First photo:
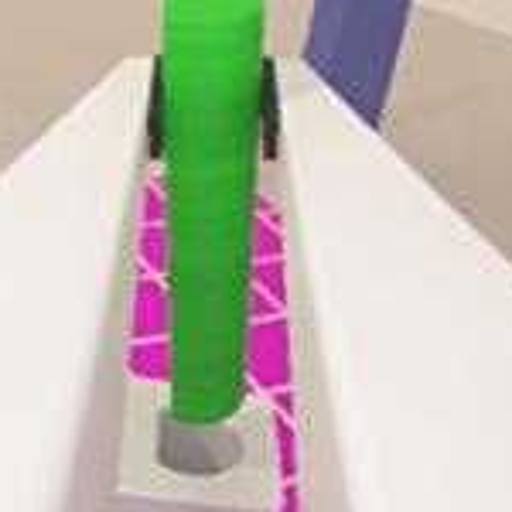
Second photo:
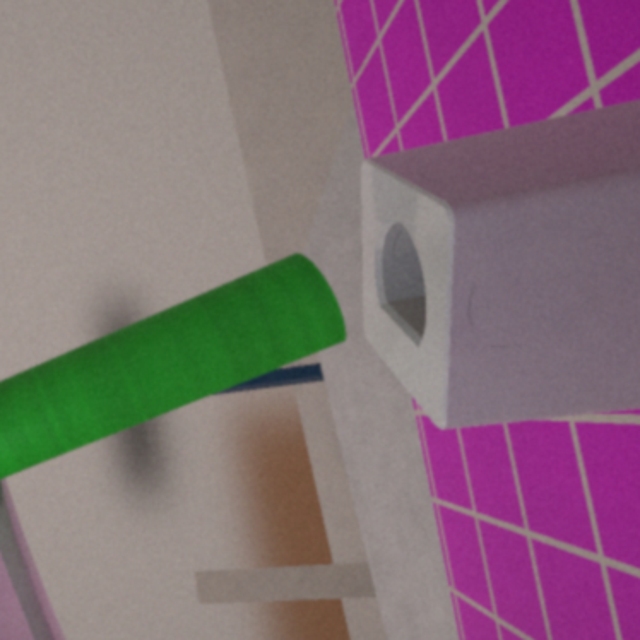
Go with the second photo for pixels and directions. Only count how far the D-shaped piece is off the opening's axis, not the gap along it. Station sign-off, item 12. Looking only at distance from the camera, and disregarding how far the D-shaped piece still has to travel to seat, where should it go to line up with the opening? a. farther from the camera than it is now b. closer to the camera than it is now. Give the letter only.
b
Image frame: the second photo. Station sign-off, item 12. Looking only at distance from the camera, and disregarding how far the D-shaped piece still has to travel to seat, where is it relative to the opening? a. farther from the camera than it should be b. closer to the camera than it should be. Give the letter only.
a
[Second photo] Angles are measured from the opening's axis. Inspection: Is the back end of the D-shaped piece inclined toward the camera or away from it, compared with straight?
The back end is inclined 6° toward the camera.
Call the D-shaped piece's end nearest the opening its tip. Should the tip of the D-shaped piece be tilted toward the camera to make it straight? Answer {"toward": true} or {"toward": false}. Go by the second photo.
{"toward": true}
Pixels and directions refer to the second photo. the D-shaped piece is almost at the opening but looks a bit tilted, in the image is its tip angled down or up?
its tip is angled up.
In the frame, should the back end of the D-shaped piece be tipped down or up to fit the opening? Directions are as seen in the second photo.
up
